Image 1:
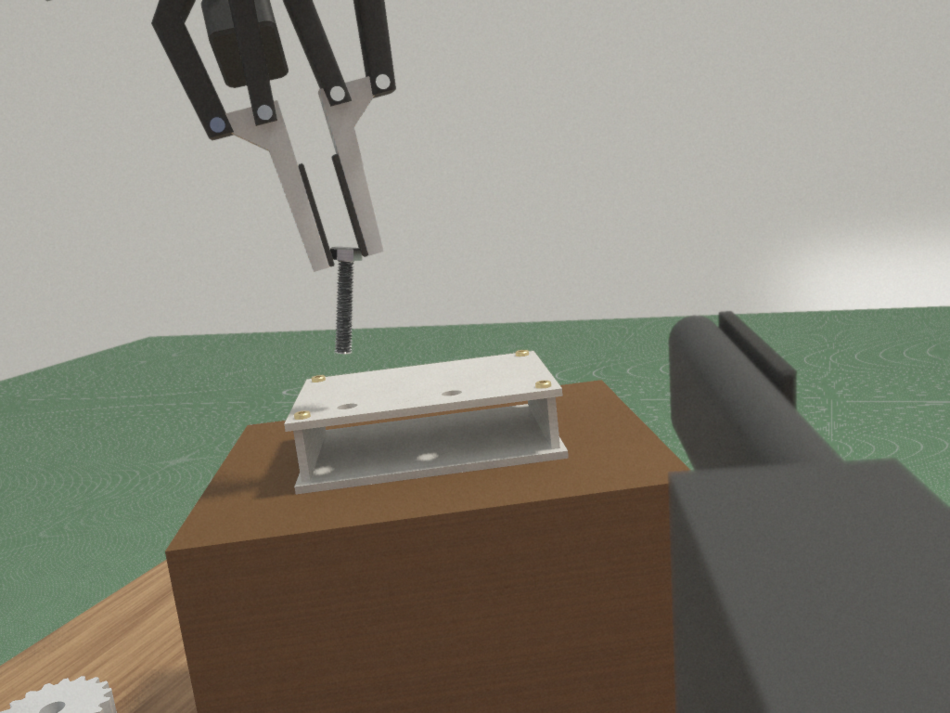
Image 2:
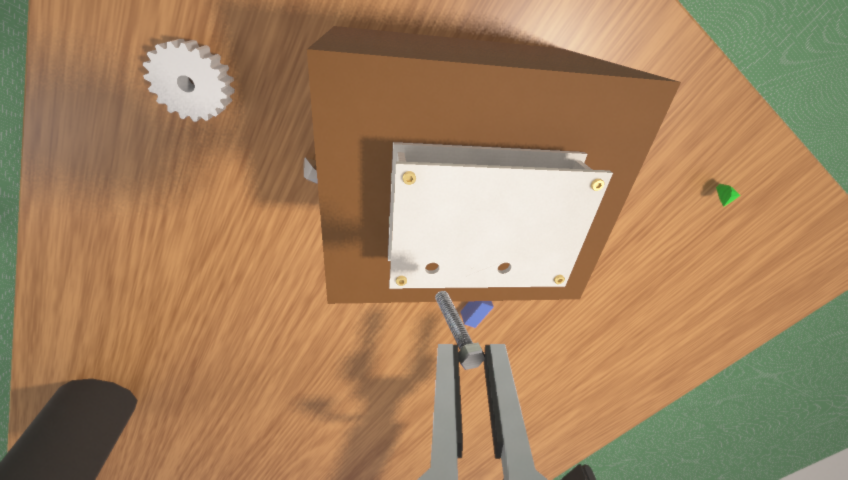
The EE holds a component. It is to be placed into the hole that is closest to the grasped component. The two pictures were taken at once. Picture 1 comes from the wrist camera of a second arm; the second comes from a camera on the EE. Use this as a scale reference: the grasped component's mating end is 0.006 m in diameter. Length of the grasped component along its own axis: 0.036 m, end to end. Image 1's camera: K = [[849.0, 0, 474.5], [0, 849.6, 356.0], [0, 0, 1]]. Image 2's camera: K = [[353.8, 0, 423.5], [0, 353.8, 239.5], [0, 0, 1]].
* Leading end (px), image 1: (343, 352)
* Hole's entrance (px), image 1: (347, 406)
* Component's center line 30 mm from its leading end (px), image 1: (345, 265)
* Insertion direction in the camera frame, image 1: [0.11, 0.97, 0.21]
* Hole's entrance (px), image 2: (432, 268)
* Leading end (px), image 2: (441, 295)
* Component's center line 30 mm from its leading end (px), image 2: (467, 348)
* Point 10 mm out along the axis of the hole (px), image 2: (435, 282)
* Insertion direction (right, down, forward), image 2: [-0.12, -0.57, 0.81]
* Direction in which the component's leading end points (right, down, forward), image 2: [-0.29, -0.54, 0.79]
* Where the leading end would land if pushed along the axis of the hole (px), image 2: (435, 268)
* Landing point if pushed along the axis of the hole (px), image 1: (350, 405)
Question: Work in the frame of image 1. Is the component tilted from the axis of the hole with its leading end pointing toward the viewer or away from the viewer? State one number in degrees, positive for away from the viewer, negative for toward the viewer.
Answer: -1
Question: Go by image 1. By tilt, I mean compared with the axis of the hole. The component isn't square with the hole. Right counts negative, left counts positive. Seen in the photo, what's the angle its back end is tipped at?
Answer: -10°
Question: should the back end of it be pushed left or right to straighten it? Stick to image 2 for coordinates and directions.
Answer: left
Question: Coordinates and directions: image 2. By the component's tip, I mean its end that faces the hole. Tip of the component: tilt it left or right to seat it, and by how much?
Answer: Right by 10°
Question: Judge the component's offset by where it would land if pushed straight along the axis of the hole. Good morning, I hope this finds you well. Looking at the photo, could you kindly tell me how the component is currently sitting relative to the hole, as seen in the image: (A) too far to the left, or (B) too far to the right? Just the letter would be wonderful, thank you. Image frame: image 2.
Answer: B
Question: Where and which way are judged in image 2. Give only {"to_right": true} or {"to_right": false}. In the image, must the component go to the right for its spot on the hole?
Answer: {"to_right": false}
